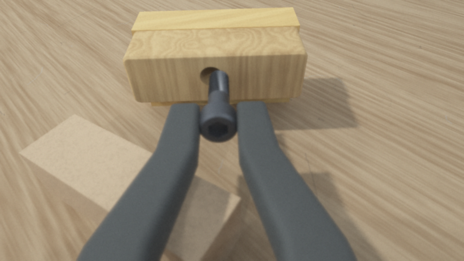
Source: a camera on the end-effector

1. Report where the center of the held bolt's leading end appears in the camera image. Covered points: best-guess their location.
[219, 78]
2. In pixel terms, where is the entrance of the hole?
[211, 76]
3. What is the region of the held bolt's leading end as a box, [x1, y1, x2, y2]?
[209, 70, 228, 86]
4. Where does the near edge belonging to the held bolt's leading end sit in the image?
[219, 70]
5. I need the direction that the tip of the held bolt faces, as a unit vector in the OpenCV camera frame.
[-0.03, -0.64, 0.77]
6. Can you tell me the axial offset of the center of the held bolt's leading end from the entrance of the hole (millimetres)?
2.3 mm
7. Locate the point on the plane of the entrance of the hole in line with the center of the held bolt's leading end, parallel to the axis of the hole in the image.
[219, 75]
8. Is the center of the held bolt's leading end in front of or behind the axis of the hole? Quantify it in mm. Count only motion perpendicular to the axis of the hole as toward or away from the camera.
In front, 0.7 mm
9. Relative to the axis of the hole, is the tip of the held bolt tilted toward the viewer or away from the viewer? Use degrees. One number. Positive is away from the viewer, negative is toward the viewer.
+5
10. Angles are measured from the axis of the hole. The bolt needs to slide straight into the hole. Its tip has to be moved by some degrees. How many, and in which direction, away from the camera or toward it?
5 degrees, toward the camera.
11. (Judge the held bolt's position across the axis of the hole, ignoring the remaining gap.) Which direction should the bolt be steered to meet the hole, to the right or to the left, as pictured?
It should be steered to the left.
